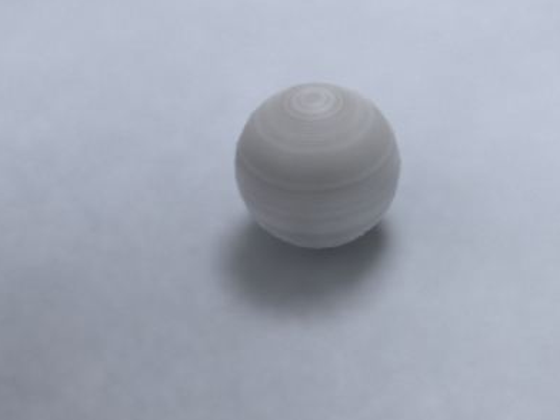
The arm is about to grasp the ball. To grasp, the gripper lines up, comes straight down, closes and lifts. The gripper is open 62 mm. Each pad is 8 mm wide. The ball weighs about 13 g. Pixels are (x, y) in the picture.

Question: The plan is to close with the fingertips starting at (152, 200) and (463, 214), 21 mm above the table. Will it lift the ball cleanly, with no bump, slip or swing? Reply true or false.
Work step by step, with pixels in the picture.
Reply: Way in: clear.
The fingers overlap it by 7 mm from their tips.
They meet a corner or a slope.
That's too steep for friction to hold.
Answer: false
